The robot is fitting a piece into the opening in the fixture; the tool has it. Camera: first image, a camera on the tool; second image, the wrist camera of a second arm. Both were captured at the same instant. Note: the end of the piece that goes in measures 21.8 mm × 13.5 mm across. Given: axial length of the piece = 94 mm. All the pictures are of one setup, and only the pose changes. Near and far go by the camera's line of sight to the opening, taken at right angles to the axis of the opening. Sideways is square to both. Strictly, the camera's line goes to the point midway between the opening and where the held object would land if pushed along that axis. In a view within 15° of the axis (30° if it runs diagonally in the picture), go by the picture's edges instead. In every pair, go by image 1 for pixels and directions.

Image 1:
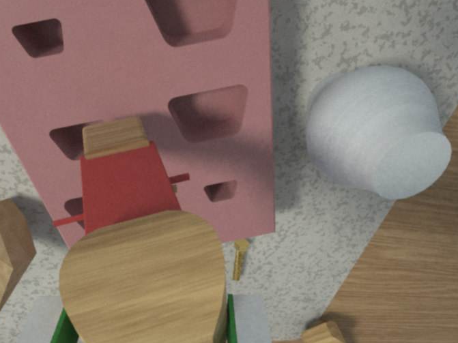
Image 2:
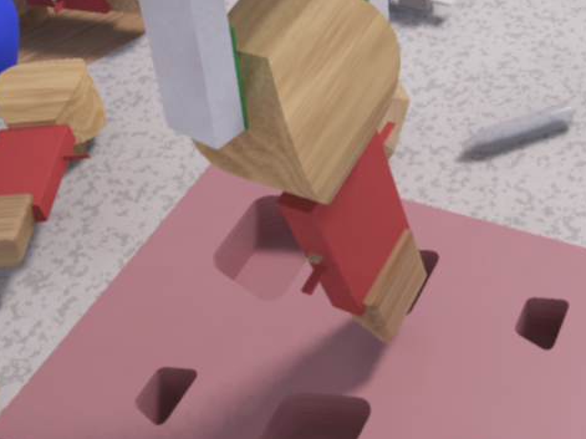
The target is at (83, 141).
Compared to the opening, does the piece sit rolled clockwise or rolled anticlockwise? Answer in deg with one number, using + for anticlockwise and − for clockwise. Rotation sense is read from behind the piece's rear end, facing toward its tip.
-3.7
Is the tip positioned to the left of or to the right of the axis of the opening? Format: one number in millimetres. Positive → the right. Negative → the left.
+11.4
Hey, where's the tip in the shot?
(114, 136)
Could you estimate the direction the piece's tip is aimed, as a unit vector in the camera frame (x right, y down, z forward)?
[-0.30, -0.60, 0.74]

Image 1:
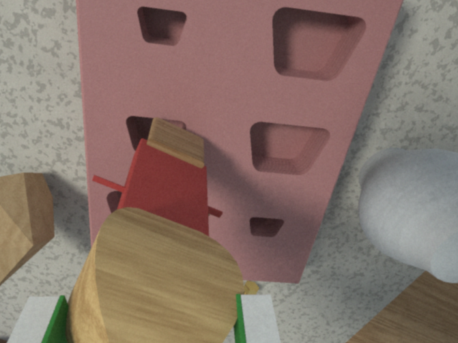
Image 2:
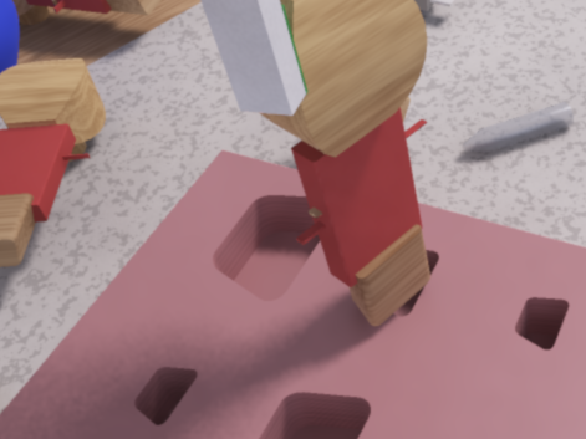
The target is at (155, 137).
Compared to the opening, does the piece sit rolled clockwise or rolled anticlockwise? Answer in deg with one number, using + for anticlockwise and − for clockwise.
-20.3
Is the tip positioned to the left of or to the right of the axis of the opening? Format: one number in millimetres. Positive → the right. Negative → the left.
+7.2
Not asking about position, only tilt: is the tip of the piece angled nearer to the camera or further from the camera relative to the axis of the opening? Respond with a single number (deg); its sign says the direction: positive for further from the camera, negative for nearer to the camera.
-4.4
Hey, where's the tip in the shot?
(173, 140)
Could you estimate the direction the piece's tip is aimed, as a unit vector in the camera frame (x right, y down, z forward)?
[-0.01, -0.59, 0.81]

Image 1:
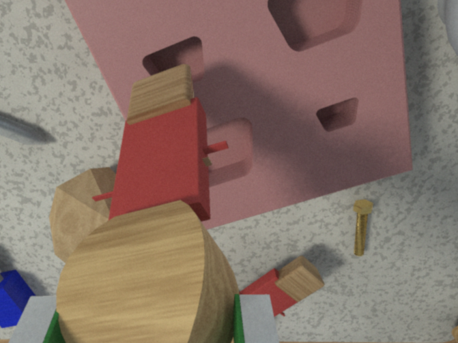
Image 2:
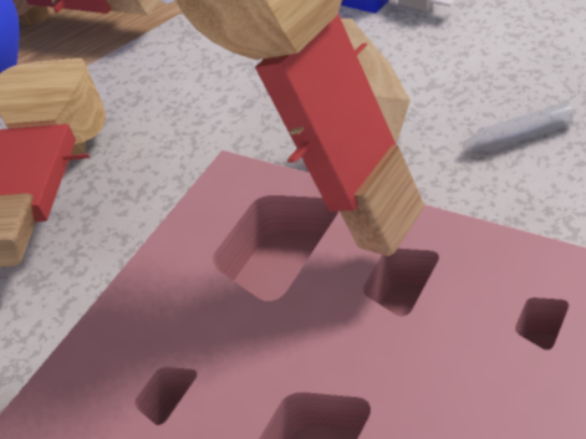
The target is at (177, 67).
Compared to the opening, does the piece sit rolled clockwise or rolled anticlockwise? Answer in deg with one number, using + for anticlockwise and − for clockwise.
+0.2
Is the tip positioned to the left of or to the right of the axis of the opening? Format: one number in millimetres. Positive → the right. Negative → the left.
-2.4
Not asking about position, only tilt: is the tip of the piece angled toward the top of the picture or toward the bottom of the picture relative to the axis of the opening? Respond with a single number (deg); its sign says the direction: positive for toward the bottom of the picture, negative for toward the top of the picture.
-21.3
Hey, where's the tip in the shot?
(167, 87)
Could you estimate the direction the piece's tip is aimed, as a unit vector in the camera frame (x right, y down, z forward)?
[-0.02, -0.80, 0.60]
